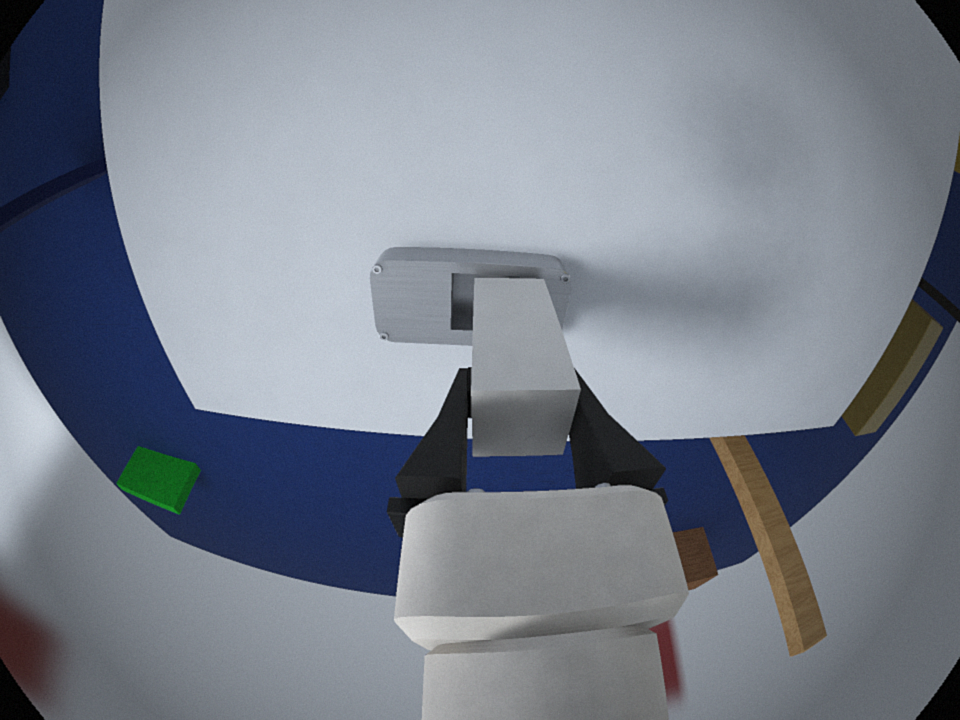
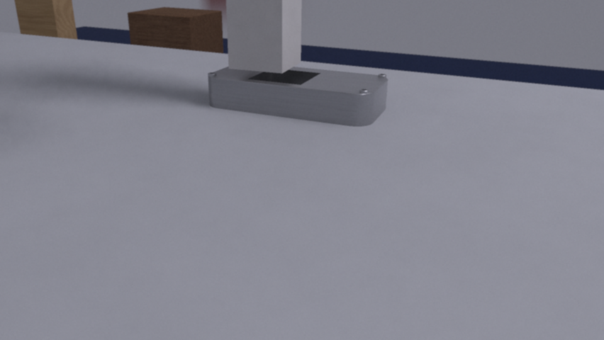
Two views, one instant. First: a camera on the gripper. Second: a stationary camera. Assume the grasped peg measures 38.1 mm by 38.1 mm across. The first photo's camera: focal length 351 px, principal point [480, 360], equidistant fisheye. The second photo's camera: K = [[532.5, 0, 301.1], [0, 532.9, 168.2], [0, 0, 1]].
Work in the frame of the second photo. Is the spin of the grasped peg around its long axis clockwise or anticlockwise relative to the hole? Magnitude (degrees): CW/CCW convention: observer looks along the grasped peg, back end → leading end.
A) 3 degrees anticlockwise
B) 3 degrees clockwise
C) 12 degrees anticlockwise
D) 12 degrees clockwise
A
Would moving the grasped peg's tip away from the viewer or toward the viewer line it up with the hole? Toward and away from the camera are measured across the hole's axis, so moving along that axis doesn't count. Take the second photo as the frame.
toward
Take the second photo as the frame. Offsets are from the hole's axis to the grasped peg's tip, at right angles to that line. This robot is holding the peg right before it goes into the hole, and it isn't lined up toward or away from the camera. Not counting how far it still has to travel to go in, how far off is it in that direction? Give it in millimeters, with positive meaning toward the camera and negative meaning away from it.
-4.0 mm
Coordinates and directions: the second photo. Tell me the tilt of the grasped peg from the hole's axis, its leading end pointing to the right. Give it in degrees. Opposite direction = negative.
0
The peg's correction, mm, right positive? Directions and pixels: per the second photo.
13.3 mm
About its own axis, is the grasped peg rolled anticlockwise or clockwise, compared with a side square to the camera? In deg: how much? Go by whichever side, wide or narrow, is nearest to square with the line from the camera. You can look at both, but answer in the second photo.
clockwise, 22 degrees
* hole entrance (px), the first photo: [483, 304]
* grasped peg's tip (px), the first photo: [508, 308]
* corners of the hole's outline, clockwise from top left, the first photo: [451, 272], [519, 276], [512, 332], [450, 329]
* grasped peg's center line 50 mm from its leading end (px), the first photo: [515, 363]
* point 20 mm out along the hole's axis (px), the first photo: [484, 322]
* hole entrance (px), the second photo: [285, 76]
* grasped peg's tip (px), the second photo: [265, 65]
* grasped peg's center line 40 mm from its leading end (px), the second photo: [265, 5]
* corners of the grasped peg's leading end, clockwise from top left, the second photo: [228, 68], [251, 58], [300, 62], [282, 73]
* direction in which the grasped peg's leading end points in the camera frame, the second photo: [-0.01, 0.92, 0.38]
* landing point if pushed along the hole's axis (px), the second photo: [265, 74]
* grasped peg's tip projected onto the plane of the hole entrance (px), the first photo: [507, 302]
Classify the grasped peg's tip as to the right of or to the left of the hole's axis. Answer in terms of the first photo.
right
